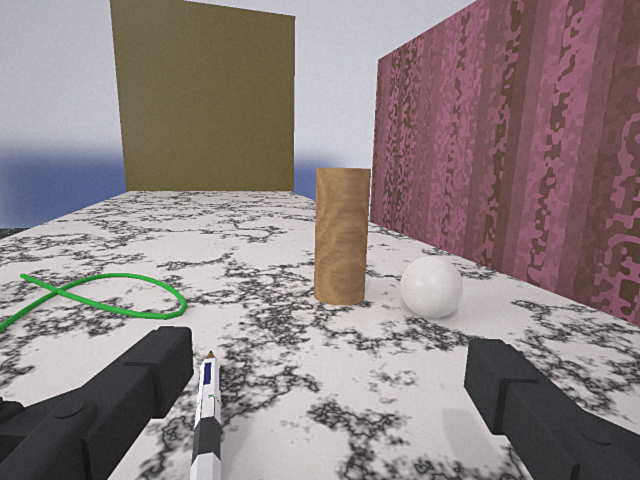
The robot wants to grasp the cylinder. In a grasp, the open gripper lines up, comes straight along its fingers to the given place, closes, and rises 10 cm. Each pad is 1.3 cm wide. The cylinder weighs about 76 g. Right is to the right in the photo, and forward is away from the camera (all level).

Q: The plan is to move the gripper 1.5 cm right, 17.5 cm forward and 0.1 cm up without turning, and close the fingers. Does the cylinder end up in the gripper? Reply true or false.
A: true

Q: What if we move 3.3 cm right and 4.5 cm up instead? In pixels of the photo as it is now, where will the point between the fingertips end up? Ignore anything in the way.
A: [464, 200]

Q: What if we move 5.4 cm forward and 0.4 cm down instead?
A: [324, 299]

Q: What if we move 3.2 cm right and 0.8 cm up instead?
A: [445, 334]

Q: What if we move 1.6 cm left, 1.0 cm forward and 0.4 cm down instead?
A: [275, 351]
